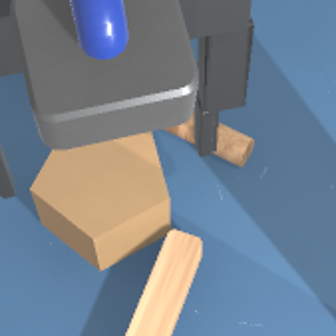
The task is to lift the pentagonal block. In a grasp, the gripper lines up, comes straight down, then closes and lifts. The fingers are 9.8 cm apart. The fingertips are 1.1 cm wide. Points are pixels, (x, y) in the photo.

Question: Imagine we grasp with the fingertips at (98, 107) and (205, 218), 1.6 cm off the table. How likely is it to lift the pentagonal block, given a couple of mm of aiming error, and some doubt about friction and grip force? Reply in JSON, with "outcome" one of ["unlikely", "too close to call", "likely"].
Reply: {"outcome": "unlikely"}
